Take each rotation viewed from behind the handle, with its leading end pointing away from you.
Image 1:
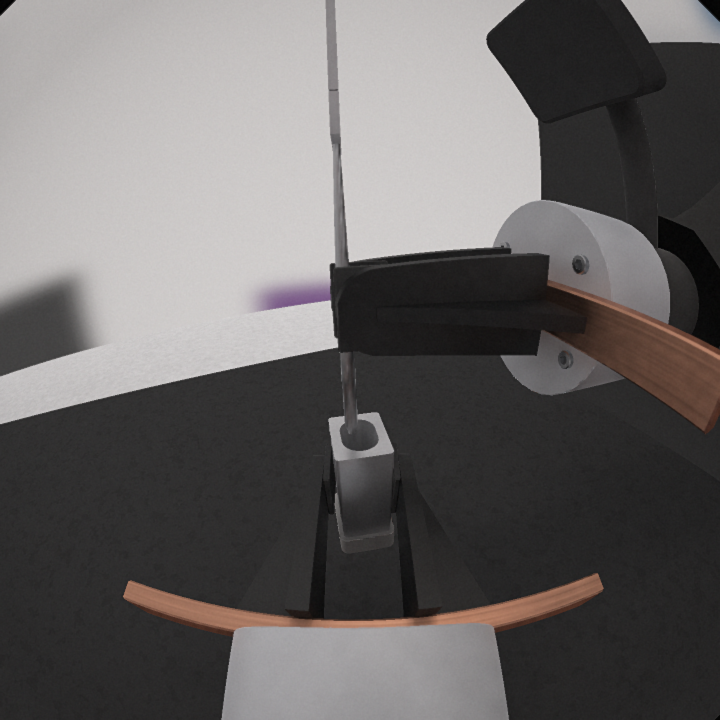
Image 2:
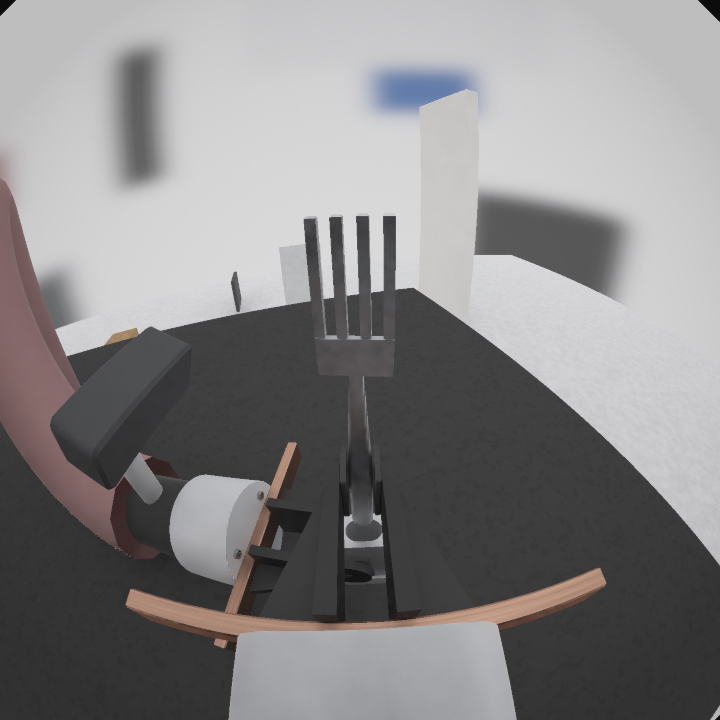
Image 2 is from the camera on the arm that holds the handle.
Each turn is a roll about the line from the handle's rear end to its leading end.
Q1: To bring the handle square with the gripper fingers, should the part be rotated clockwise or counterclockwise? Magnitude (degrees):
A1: 7.3 degrees counterclockwise

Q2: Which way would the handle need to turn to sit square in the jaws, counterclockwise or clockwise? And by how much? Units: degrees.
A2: 7.3 degrees counterclockwise

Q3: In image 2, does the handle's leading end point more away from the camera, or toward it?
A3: Away

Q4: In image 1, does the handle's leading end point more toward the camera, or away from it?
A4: Away
